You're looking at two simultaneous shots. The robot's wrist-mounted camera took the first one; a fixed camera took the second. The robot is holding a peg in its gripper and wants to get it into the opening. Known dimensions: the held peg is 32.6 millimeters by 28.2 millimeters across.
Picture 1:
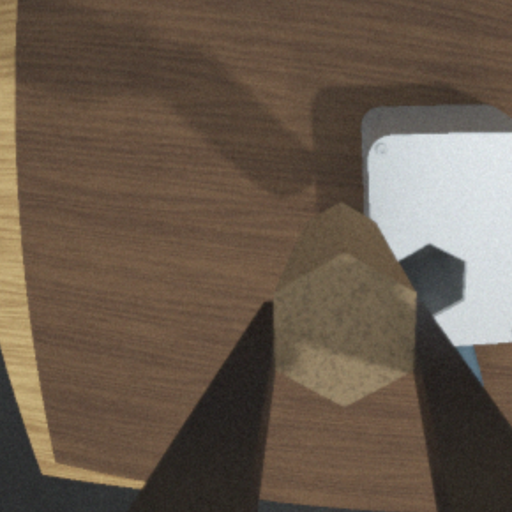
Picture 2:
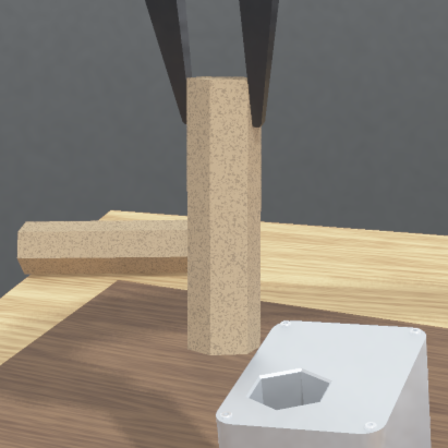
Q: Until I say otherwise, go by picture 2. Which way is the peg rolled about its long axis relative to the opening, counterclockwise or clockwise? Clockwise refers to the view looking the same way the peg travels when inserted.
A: clockwise
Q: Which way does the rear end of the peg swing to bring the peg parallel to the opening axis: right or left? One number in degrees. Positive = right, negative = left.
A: -5
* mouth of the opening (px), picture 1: (428, 283)
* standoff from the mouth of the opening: 5.5 mm
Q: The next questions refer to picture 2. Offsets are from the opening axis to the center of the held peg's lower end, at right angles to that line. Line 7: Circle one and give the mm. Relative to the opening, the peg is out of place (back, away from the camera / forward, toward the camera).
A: Back, away from the camera, 34.4 mm
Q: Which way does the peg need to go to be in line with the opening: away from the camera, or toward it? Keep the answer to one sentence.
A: It needs to go toward the camera.
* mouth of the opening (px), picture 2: (289, 388)
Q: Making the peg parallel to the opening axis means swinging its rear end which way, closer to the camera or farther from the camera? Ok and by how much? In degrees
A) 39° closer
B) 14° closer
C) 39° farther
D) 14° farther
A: B
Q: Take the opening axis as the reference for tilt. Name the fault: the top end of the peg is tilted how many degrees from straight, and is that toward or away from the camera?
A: 14 degrees away from the camera
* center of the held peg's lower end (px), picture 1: (340, 242)
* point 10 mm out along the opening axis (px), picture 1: (431, 294)
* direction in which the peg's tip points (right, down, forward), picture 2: [-0.01, 0.99, 0.16]
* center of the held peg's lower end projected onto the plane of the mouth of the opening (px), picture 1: (340, 236)
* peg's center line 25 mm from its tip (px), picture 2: (224, 292)
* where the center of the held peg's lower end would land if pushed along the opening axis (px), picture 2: (225, 358)
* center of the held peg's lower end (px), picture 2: (224, 347)
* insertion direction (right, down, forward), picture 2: [0.06, 0.92, 0.39]
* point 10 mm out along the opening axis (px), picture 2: (287, 367)
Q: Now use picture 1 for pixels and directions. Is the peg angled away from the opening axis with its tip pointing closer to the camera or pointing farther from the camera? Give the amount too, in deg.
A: 14° farther
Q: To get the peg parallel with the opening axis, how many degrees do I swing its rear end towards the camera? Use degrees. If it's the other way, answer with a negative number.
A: -14
